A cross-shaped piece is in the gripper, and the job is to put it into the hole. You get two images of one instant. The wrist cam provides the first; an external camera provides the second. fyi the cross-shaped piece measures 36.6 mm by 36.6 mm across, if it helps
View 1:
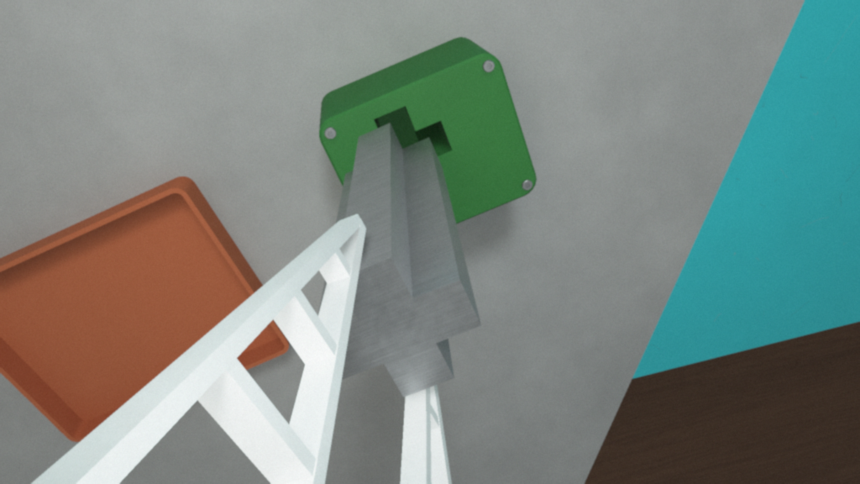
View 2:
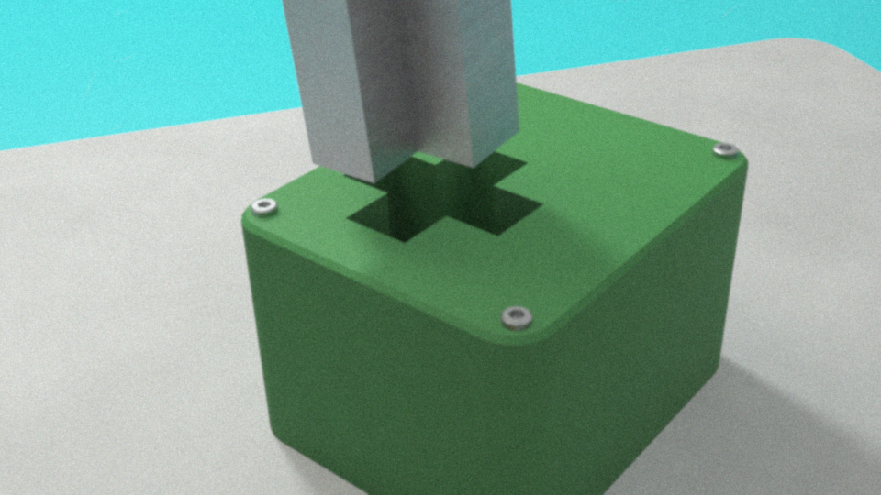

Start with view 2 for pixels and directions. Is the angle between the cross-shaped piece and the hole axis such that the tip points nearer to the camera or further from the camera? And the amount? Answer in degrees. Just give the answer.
Further, 2.1 degrees
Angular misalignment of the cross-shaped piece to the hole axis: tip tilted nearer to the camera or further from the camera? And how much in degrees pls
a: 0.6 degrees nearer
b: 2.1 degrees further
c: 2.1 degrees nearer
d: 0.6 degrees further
b
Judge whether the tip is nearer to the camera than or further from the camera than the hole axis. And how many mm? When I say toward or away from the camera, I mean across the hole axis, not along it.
Nearer, 5.1 mm
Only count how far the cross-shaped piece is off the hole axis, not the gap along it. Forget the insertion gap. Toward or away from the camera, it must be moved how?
Away from the camera
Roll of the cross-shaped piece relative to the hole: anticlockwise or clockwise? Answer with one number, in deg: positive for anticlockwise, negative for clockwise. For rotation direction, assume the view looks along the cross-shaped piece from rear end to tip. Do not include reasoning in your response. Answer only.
2.1
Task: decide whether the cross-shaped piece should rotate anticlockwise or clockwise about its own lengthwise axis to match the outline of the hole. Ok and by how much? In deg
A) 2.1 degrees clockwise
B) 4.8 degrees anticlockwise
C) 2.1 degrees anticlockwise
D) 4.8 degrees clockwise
A
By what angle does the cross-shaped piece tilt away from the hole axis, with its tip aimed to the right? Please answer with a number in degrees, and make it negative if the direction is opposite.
4.3
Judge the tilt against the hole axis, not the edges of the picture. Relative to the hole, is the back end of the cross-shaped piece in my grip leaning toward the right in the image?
No
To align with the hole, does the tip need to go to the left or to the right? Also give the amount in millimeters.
Right, 5.0 mm
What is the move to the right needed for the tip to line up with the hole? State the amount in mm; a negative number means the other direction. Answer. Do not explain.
5.0
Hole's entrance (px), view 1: (406, 152)
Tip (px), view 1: (393, 170)
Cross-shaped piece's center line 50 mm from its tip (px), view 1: (395, 221)
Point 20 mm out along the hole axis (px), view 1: (411, 168)
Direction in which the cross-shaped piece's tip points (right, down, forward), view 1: [-0.06, -0.44, 0.89]
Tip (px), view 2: (411, 125)
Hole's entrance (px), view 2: (440, 189)
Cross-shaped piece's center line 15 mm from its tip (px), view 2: (401, 46)
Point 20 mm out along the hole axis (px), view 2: (438, 90)
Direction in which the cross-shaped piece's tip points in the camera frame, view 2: [0.10, 0.82, 0.56]
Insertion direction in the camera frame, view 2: [0.02, 0.85, 0.53]
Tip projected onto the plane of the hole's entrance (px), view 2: (414, 203)
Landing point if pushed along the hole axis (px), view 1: (390, 158)
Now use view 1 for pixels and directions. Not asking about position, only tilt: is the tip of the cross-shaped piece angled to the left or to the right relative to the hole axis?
Right
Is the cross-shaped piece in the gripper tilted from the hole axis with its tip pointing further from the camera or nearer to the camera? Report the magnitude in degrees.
Further, 1.5 degrees
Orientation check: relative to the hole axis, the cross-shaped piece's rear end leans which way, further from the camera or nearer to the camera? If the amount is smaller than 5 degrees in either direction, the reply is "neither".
neither
